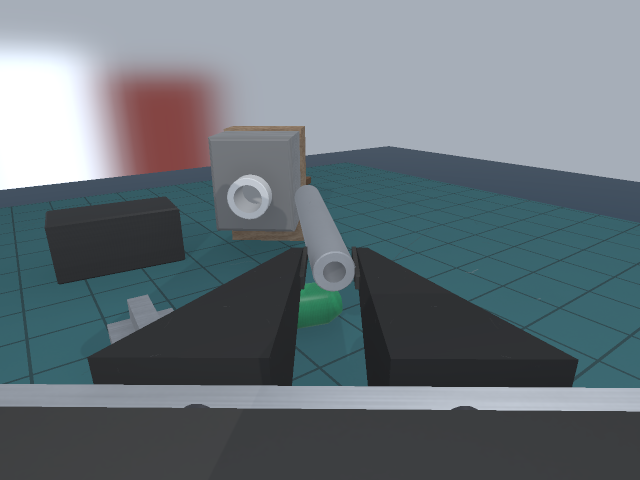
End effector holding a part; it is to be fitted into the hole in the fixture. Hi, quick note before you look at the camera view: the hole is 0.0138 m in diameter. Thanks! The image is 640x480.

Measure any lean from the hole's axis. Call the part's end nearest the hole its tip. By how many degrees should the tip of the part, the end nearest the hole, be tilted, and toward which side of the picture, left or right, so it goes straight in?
11° to the right

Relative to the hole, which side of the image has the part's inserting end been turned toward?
Left

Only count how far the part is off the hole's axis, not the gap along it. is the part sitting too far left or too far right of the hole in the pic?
too far right

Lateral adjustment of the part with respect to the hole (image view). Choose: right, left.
Left

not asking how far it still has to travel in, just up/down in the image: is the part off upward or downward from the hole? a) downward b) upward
b
